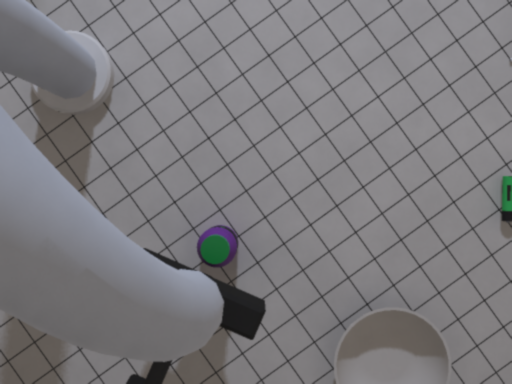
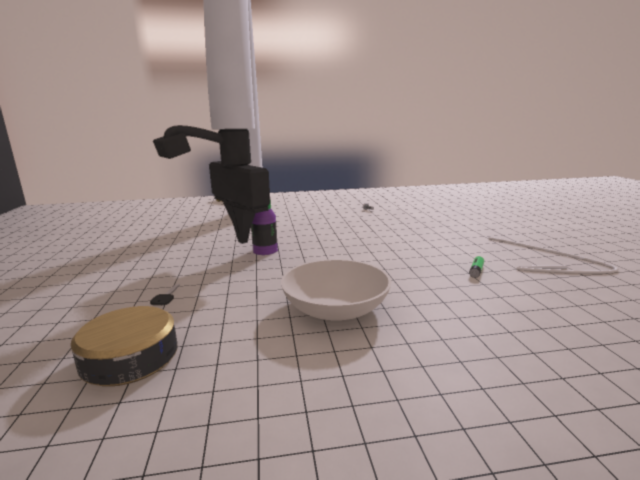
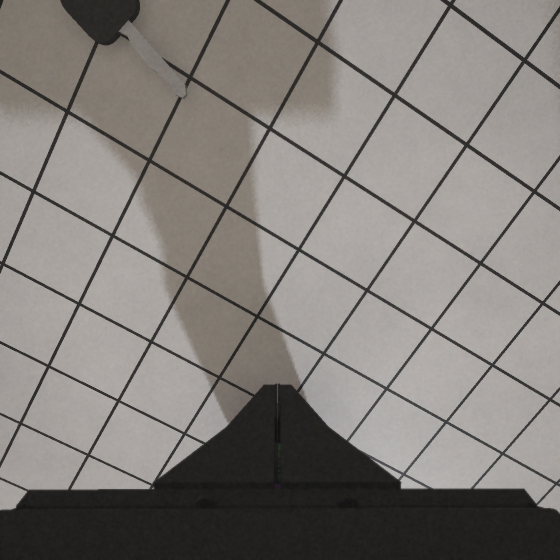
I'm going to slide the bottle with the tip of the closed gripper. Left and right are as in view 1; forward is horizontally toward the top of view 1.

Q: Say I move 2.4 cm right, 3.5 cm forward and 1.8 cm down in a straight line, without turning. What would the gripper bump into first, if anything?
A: The bottle
